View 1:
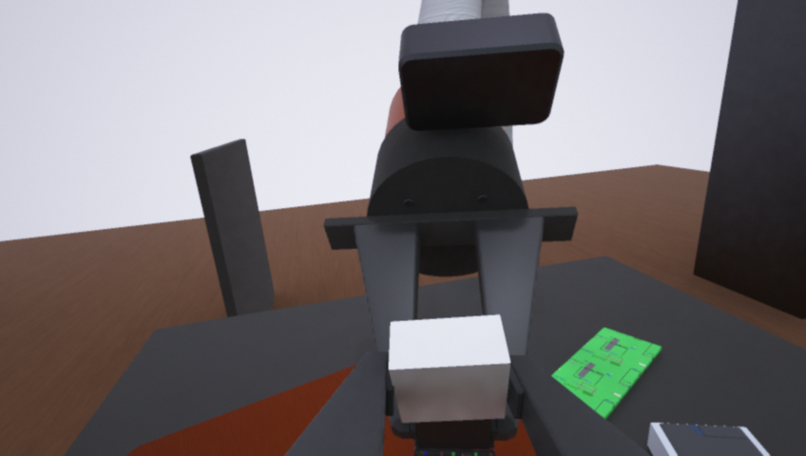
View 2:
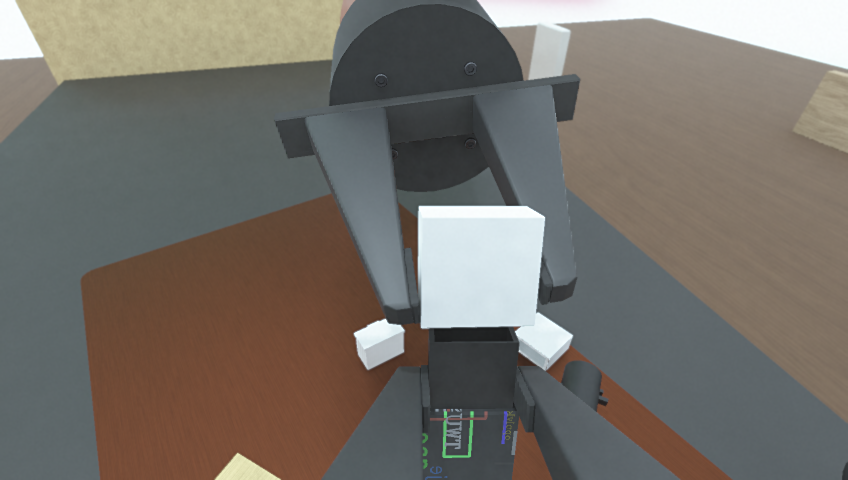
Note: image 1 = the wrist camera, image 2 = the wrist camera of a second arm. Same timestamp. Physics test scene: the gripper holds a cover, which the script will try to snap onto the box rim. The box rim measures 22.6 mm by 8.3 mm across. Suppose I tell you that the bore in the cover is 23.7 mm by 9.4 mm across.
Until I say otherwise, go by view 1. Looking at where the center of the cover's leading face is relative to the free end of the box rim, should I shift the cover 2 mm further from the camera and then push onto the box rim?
Not yet. Tilt the cover's rear end 5 degrees further from the camera, pivoting on its leading end. Roll it 3 degrees clockwise, as seen from its rear end. Then make that move, and guide it straight on.
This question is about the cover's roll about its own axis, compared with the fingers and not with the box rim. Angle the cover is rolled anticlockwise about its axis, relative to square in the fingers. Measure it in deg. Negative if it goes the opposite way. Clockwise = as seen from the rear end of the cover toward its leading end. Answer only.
0
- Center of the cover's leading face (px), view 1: (450, 397)
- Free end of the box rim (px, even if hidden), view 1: (451, 399)
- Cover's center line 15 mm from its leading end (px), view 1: (448, 368)
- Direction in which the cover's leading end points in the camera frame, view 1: [0.11, 0.76, 0.64]
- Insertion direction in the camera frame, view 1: [0.10, 0.81, 0.57]
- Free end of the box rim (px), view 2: (472, 333)
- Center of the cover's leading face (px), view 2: (473, 315)
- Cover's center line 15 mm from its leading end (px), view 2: (475, 260)
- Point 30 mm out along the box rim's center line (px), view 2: (479, 223)
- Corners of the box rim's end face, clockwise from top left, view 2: (428, 325), (512, 325), (519, 342), (429, 342)
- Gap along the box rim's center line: 4 mm
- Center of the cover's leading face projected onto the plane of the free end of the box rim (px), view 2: (472, 329)
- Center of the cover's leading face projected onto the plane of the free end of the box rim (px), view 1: (451, 405)
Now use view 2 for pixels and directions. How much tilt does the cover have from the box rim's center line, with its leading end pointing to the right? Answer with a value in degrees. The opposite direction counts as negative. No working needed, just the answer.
0
